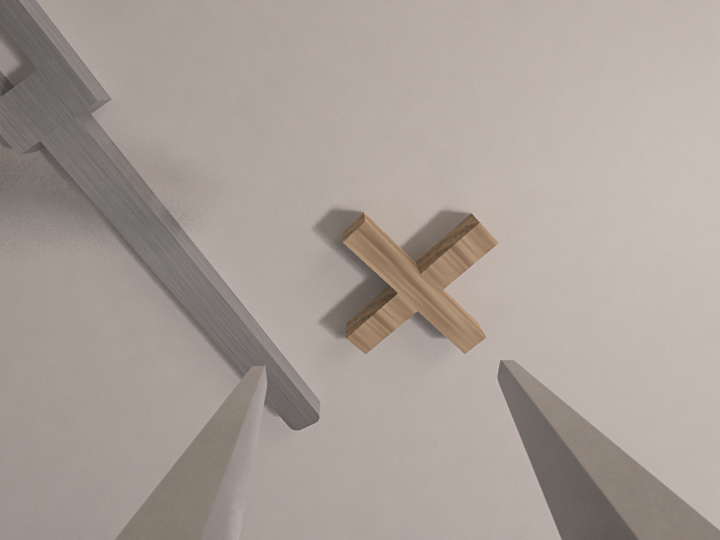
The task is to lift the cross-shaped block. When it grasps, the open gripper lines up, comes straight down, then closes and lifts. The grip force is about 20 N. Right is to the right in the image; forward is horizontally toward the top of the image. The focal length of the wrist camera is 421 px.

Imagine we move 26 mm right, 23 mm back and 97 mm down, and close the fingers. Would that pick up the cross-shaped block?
Yes

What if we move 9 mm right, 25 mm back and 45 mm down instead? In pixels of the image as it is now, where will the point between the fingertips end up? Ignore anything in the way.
(394, 348)

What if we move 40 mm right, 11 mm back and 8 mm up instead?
(534, 420)
